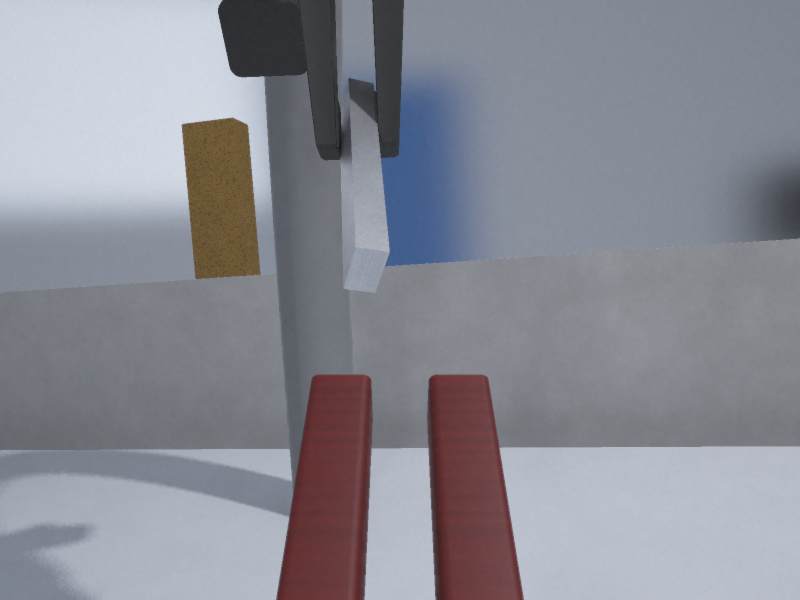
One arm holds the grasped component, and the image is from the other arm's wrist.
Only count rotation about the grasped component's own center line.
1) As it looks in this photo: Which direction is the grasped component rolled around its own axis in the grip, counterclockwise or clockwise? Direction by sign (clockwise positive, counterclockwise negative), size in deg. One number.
+17
